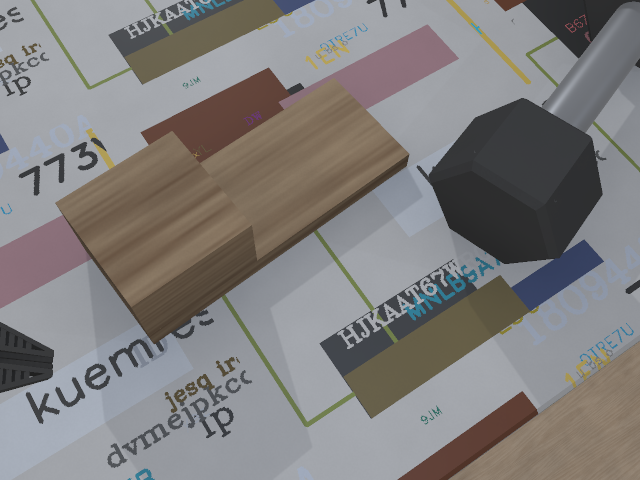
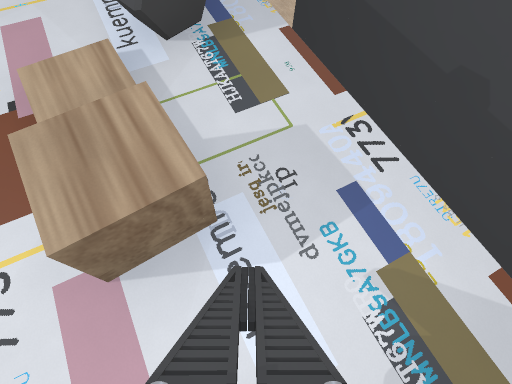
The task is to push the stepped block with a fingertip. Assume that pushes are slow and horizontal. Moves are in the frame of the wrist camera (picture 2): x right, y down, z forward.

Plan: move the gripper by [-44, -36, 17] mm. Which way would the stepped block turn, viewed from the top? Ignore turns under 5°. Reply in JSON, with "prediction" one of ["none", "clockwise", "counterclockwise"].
{"prediction": "none"}

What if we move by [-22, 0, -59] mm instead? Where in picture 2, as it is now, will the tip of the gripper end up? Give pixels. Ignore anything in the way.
[107, 367]

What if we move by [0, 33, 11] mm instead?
[248, 345]
